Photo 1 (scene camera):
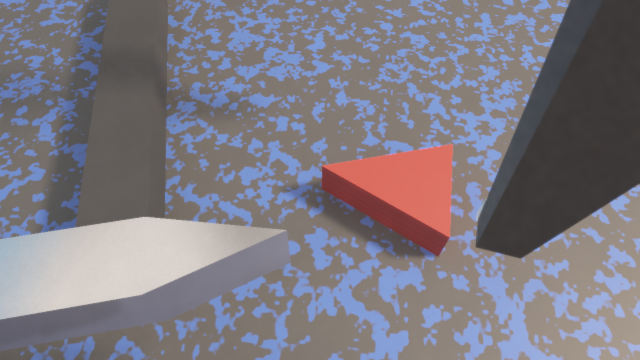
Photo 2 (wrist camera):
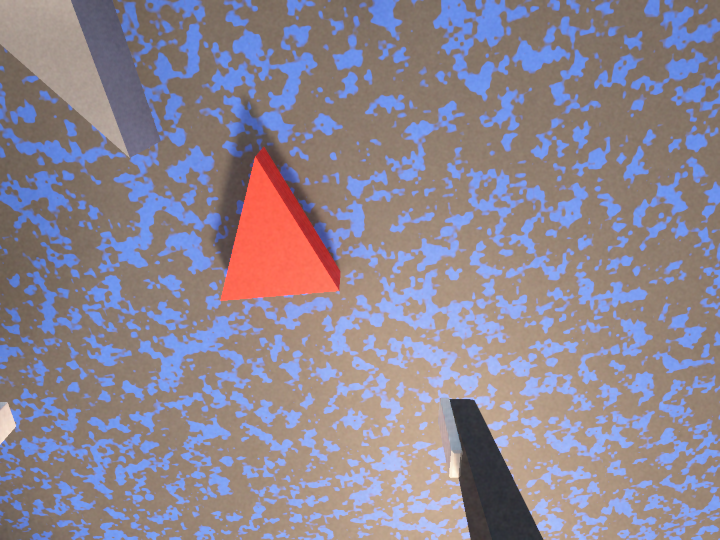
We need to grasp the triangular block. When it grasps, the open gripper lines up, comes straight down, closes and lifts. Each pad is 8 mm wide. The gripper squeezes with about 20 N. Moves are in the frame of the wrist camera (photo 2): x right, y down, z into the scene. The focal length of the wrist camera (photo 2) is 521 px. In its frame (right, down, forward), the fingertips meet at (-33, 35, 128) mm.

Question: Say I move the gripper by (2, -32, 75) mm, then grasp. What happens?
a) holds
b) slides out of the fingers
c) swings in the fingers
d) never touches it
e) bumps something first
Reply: a
